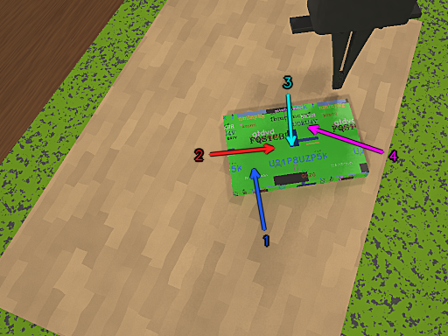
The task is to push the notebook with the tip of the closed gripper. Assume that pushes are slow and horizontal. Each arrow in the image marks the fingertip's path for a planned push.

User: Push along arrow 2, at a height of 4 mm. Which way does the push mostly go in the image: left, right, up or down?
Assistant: right

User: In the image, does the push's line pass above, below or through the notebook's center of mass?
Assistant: Through it

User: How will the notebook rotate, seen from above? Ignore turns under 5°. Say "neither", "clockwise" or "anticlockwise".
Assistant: neither
